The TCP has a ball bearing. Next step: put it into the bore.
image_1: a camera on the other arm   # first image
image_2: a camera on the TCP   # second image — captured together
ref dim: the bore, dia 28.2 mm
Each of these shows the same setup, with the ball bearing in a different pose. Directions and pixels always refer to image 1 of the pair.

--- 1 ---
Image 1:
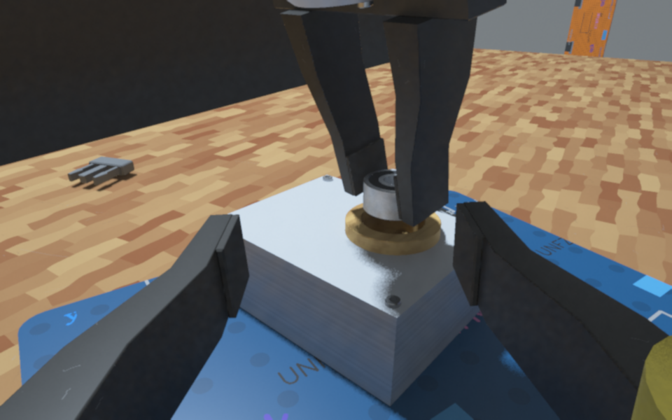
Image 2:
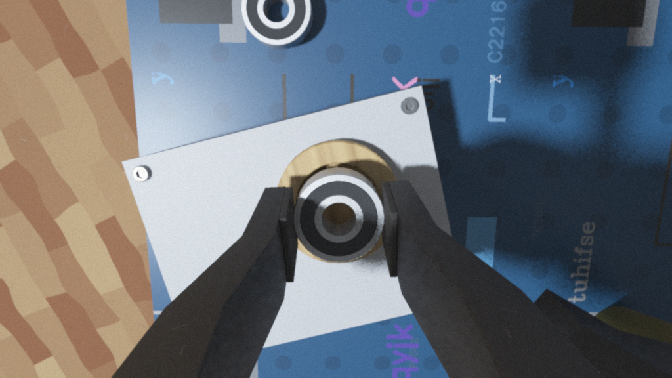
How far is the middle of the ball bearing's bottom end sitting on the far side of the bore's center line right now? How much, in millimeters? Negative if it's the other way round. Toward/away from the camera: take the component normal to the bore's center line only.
0
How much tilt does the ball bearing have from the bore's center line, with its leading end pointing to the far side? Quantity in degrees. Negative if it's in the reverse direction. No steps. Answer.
0.0
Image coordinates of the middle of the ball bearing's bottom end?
(393, 206)

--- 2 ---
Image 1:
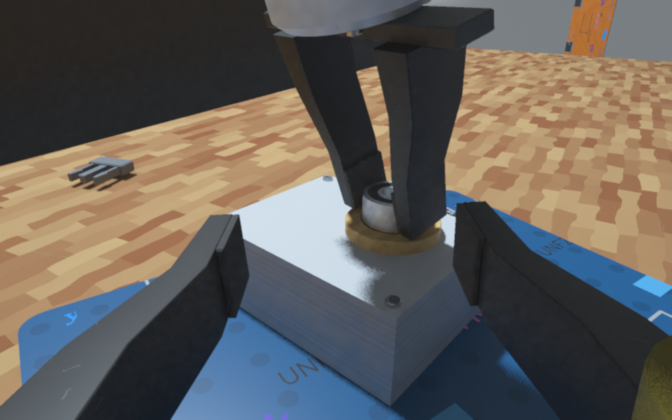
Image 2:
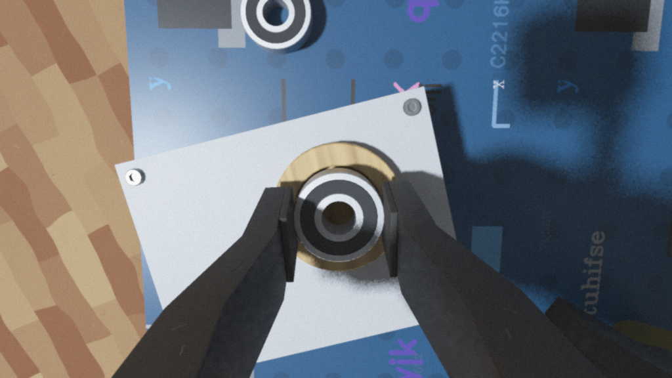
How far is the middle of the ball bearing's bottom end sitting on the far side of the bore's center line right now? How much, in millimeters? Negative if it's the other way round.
0
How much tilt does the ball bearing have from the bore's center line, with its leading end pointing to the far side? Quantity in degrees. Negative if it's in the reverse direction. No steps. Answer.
0.2
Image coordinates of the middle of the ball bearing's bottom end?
(392, 218)

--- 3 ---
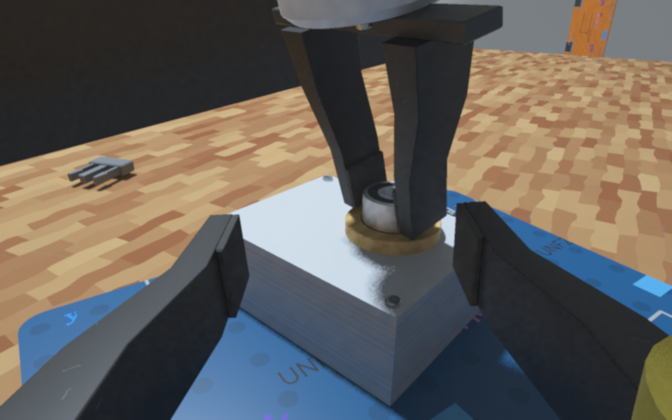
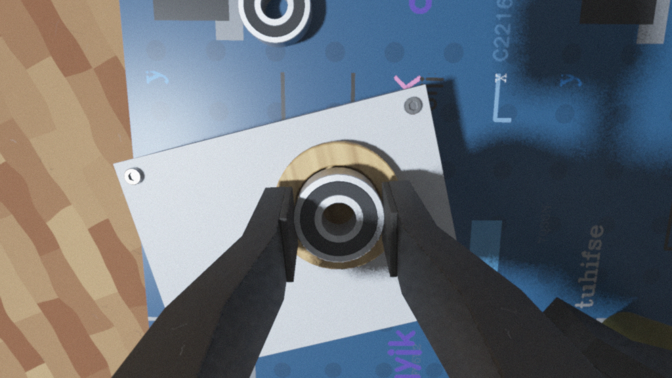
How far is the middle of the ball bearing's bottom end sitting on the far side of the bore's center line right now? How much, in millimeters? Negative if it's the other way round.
0
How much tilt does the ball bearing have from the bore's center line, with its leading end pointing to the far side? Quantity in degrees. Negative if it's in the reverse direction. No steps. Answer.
0.0
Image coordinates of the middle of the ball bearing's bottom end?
(392, 218)

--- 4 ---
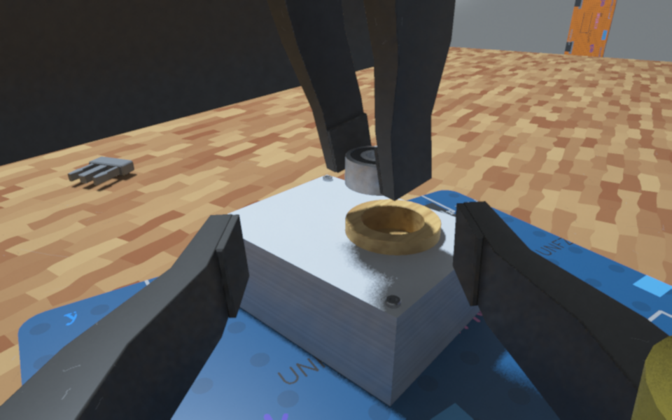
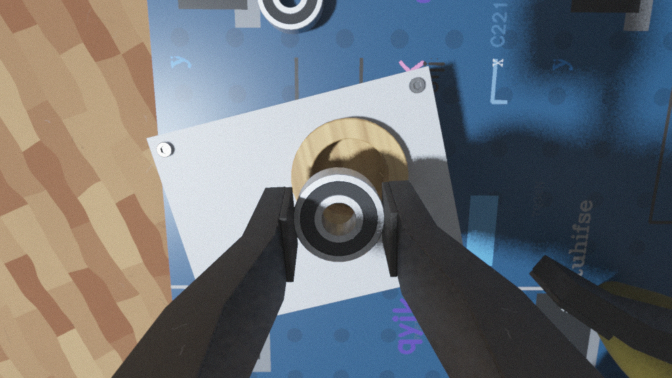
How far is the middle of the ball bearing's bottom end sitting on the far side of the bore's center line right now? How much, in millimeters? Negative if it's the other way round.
-1
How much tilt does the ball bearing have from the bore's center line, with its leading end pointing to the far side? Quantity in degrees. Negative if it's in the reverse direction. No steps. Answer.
-0.4
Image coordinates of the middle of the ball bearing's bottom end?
(376, 183)

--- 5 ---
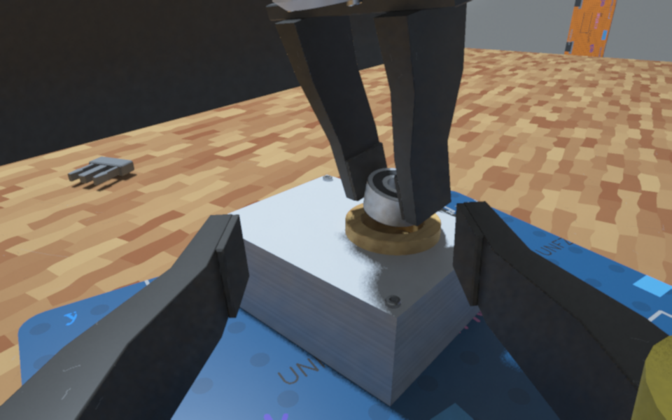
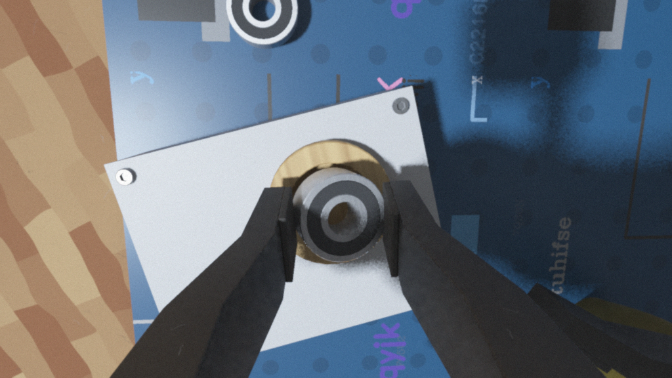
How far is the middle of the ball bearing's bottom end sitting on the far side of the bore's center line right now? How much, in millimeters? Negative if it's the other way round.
0
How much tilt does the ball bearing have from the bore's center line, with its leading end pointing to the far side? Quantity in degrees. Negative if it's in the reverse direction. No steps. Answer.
8.4
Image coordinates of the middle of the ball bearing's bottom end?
(393, 207)

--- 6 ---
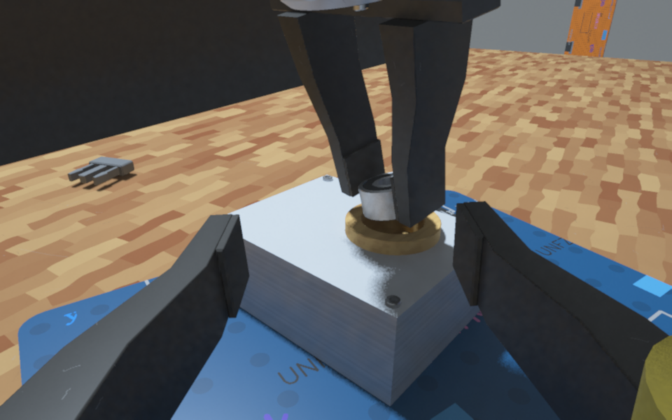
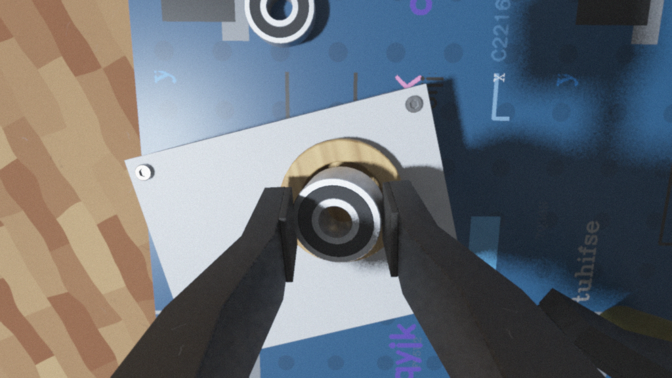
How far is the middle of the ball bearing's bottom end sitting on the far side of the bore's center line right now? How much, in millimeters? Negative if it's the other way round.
0
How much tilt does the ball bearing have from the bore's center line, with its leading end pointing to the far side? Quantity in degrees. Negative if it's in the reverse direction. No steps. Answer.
-4.1
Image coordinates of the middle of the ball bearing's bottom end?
(393, 207)
